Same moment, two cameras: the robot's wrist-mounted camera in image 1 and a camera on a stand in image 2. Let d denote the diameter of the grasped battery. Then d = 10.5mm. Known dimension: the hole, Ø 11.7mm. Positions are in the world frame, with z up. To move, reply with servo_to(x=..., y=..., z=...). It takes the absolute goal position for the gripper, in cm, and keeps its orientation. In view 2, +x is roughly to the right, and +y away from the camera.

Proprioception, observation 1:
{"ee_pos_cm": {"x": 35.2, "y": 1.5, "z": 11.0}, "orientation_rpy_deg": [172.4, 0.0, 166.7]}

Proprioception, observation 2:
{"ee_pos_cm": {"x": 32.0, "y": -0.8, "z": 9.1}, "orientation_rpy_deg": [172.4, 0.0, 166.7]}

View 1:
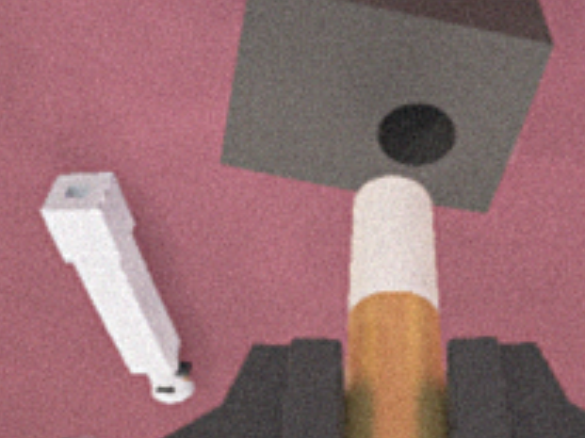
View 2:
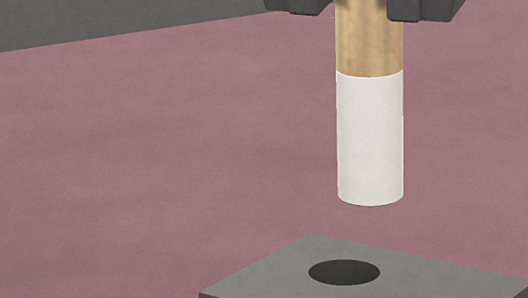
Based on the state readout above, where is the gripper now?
{"x": 32.0, "y": -0.8, "z": 9.1}
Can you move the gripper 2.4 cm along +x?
servo_to(x=34.4, y=-0.8, z=9.1)
